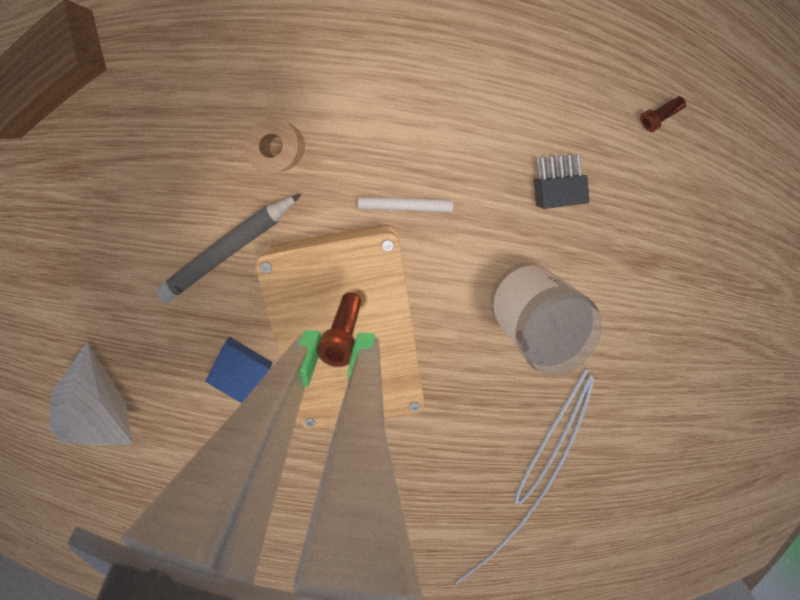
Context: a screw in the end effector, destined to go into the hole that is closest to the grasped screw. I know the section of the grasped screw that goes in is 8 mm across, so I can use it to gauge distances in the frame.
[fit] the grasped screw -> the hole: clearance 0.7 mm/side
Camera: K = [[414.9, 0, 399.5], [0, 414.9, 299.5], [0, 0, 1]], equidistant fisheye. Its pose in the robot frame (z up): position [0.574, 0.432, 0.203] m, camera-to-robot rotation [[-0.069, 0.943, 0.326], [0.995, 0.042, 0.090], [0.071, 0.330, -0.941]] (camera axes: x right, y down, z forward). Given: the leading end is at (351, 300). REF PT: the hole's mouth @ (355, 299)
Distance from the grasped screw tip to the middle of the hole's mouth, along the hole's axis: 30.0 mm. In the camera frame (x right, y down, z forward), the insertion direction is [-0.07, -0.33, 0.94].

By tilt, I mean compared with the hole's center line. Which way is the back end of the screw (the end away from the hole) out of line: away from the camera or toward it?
Away from the camera

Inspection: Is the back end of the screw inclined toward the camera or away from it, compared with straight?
The back end is inclined 14.2° away from the camera.

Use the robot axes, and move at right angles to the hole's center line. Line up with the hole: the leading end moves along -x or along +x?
+x

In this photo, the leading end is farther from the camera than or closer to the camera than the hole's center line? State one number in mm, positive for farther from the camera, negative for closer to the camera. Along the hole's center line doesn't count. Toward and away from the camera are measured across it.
-10.1

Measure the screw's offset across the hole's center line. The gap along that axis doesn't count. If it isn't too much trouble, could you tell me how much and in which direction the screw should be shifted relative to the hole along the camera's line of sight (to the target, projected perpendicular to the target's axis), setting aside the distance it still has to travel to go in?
10.1 mm away from the camera

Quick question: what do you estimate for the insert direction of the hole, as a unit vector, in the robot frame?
[0.00, 0.00, -1.00]

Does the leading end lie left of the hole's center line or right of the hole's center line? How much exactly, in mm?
1.7 mm left

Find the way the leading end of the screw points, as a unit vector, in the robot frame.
[-0.24, 0.12, -0.96]

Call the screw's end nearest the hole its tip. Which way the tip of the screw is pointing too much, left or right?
It points too much to the right.
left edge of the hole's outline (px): (345, 298)
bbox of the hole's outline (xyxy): [345, 289, 366, 309]
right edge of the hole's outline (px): (365, 300)
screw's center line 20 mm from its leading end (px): (341, 331)
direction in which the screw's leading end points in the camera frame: [0.07, -0.54, 0.84]
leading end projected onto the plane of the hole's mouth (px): (354, 278)
